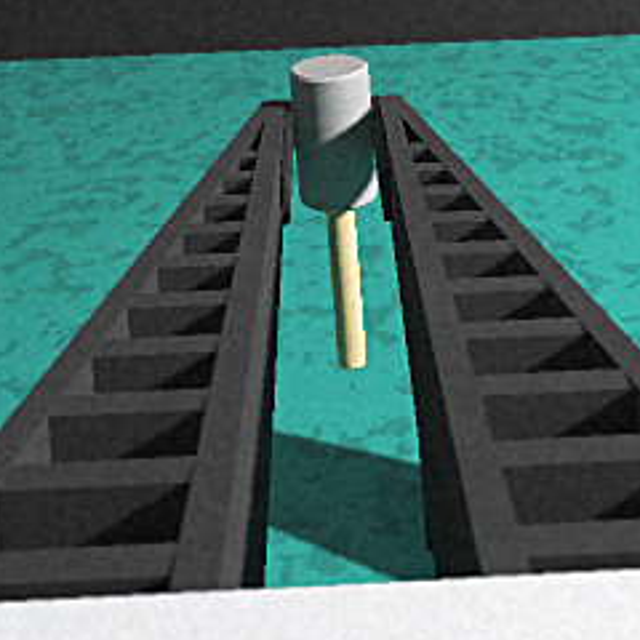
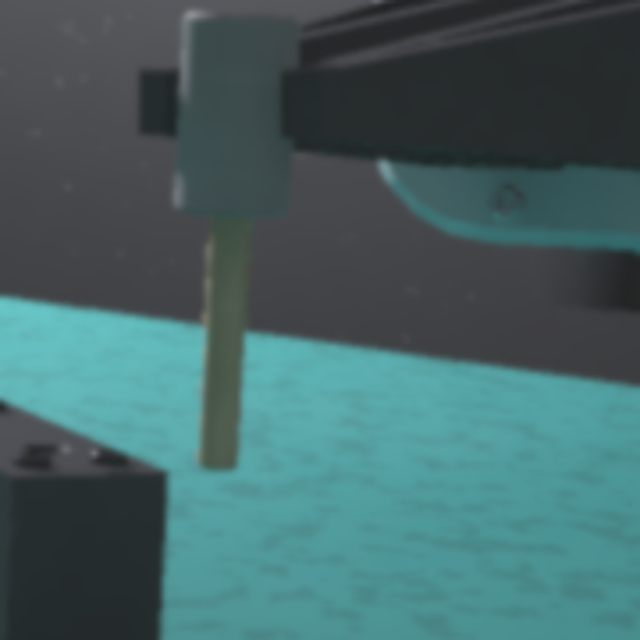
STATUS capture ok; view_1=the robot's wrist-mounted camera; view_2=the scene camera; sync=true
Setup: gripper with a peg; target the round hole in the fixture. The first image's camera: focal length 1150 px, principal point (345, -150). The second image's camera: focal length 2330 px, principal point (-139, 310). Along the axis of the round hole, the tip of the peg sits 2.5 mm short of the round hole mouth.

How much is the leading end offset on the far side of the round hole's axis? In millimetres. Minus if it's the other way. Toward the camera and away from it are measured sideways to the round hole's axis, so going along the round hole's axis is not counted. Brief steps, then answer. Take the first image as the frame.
The first image: leading end at (351, 363), round hole at (531, 397)
The second image: leading end at (217, 468), round hole at (46, 448)
Let g be the gap along the axis, d the offset away from the first image's camera, and s the offset to the right in the first image
s ≈ -25.9 mm
In the first image it looks 4.4 mm out along the axis: 0.84 g + 0.54 d + 0.05 s = 4.4
In the second image it looks -1.2 mm out along the axis: 0.98 g - 0.15 d + 0.1 s = -1.2
Solving: g = 2.4 mm, d = 6.7 mm
Answer: 6.7
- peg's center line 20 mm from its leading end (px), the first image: (341, 237)
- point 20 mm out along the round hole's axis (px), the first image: (523, 265)
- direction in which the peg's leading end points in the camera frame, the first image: [0.08, 0.99, 0.12]
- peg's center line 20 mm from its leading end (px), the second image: (228, 274)
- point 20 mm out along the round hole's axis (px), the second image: (54, 270)
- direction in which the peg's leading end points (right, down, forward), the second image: [-0.03, 0.99, 0.13]
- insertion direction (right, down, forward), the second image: [-0.03, 0.99, 0.13]
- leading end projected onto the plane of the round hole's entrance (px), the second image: (216, 492)
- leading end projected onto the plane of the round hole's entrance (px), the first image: (353, 379)
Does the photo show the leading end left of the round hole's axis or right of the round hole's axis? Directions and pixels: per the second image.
right
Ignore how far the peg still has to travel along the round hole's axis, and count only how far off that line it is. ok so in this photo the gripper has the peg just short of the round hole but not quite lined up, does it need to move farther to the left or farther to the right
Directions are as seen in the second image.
farther to the left
